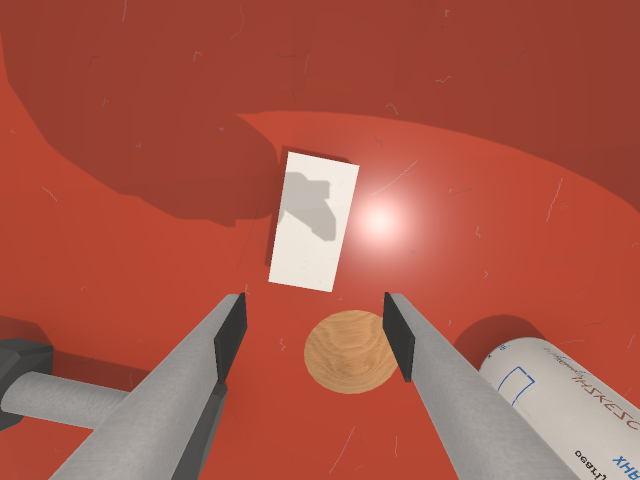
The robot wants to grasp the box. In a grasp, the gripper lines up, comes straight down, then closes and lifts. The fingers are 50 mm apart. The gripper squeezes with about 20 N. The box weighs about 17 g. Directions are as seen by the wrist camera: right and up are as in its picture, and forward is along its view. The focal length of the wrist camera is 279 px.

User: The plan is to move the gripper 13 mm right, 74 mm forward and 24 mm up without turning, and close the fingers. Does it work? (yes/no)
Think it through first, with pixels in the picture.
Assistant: Open fingertips: (298, 243) and (377, 243)
Their height above the table: 15 mm
Way in: a finger hits the box at (296, 255).
Answer: no
